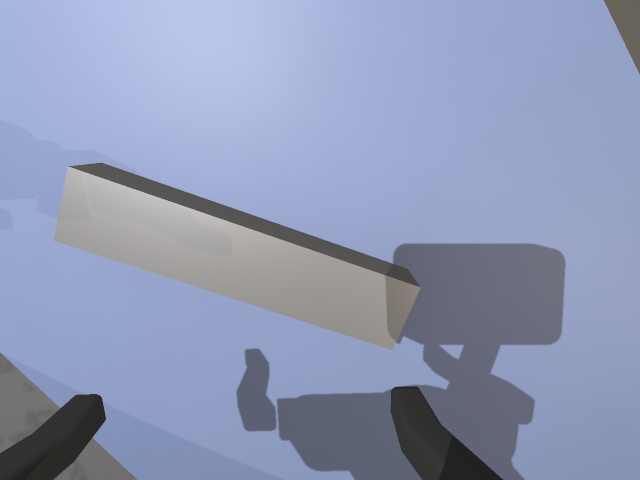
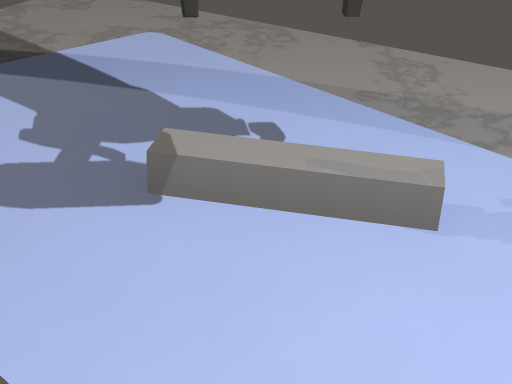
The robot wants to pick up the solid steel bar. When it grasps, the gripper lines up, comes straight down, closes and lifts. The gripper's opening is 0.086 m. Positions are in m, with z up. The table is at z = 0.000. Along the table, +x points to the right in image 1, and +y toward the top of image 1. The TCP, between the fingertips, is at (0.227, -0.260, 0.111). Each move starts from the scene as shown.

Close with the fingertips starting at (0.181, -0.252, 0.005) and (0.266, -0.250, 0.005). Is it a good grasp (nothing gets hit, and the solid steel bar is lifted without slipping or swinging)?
No

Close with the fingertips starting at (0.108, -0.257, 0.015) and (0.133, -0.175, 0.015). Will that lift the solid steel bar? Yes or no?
No

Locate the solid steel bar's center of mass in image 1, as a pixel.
(246, 255)
